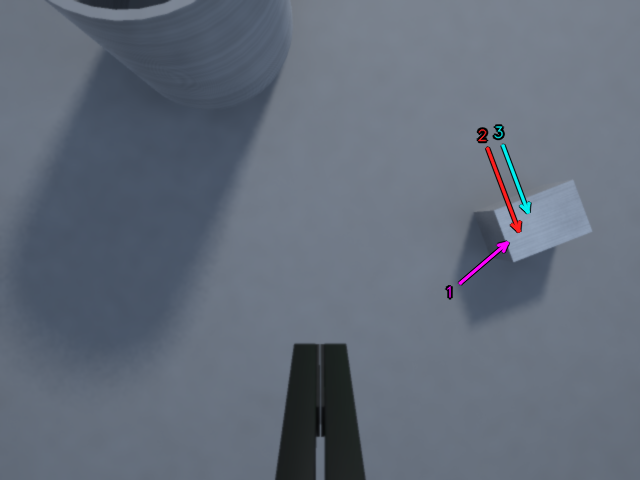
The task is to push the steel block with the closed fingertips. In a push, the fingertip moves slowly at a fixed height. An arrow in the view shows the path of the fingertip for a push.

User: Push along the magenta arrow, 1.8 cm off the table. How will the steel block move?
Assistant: It slides along with almost no turn.
